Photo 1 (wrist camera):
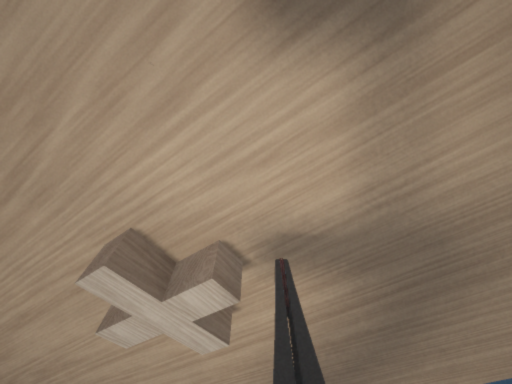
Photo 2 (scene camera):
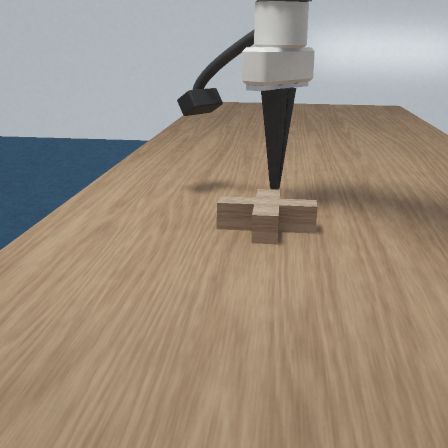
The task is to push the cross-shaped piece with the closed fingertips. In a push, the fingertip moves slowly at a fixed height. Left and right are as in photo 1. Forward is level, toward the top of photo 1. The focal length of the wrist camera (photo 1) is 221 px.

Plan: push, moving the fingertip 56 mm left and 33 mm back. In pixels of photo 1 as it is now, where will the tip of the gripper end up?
(190, 297)

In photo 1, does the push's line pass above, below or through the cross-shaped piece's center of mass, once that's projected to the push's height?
Through it

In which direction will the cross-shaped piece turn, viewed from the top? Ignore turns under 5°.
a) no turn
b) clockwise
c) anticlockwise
a

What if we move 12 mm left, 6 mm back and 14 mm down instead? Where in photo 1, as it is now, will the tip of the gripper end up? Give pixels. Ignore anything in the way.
(259, 251)

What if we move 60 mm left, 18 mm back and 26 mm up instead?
(167, 327)

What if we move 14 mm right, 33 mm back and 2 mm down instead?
(298, 295)

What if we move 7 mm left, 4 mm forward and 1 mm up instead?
(268, 260)
